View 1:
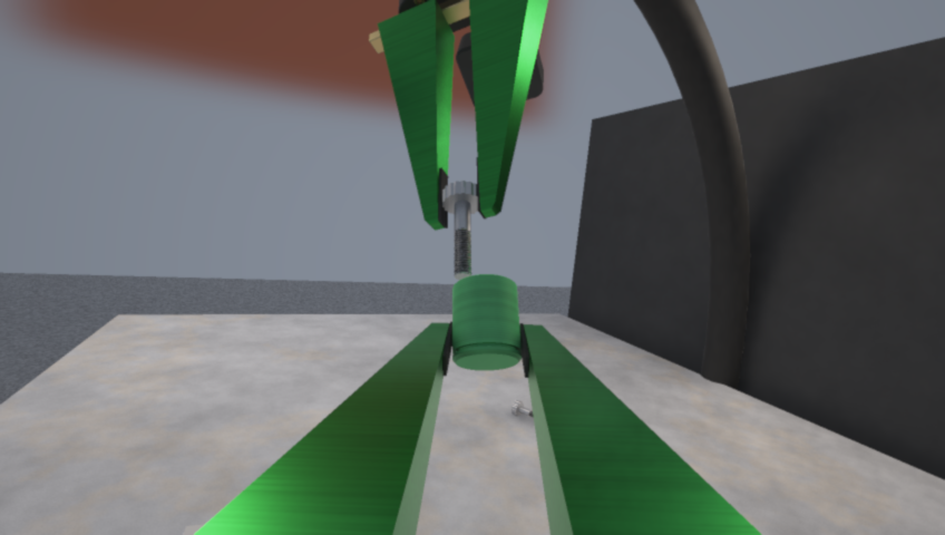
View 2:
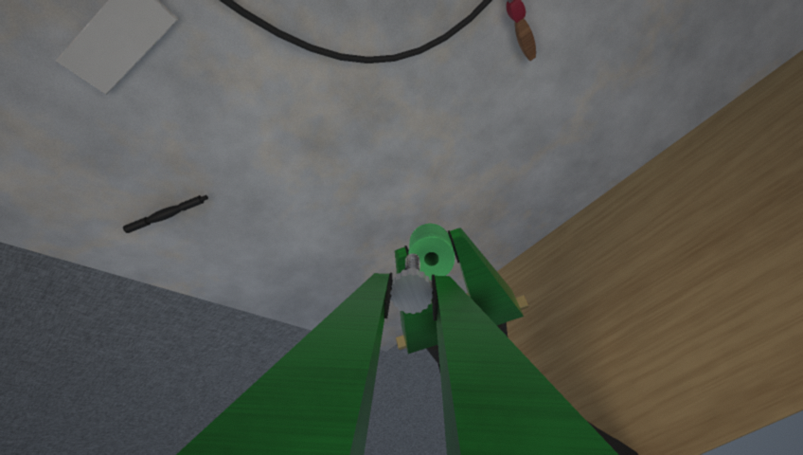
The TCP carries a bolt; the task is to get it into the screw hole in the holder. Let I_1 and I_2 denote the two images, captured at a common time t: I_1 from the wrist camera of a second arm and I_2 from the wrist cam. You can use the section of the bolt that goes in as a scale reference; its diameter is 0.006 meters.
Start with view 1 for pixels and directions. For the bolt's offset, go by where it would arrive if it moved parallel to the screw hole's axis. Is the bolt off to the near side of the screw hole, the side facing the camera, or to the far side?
far
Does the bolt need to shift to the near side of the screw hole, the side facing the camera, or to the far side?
near
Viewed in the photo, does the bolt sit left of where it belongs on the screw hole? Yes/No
Yes
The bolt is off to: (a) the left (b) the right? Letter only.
a
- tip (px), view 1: [462, 276]
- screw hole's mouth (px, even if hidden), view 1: [484, 287]
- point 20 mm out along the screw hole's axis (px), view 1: [483, 233]
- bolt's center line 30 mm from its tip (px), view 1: [462, 201]
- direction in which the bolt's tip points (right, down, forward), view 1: [0.02, 0.89, -0.45]
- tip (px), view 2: [412, 259]
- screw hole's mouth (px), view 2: [431, 259]
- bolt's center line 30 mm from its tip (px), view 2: [411, 289]
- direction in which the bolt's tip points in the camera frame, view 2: [0.04, -0.26, 0.97]
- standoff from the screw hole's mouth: 6.0 mm
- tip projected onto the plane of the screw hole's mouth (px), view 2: [412, 255]
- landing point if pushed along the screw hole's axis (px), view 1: [463, 293]
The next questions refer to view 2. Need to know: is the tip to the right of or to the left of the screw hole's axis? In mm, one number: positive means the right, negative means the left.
-8.0
